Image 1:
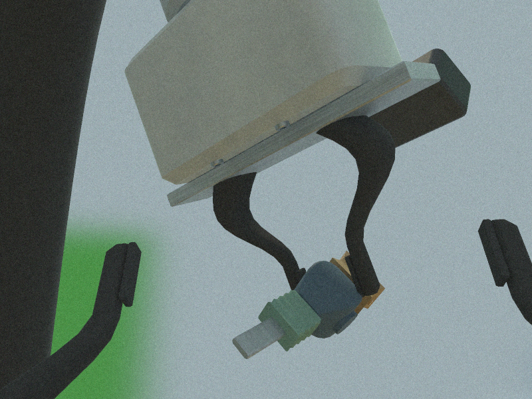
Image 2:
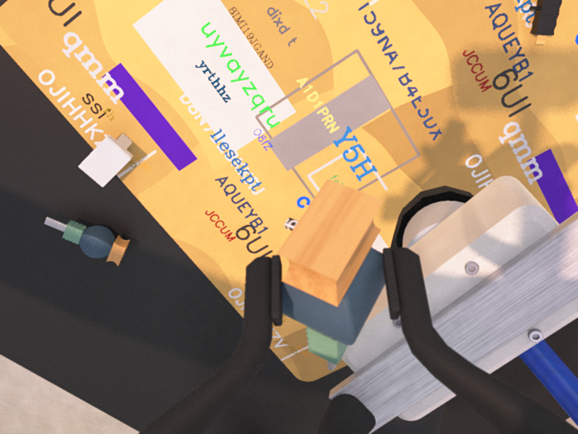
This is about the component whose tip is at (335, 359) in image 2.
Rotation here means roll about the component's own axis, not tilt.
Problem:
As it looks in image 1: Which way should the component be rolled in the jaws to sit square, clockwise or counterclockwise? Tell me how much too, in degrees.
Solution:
30.5° clockwise

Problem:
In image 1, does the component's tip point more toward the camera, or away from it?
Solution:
toward

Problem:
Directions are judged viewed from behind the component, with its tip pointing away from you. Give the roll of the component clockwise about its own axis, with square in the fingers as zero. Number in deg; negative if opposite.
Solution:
+30.5
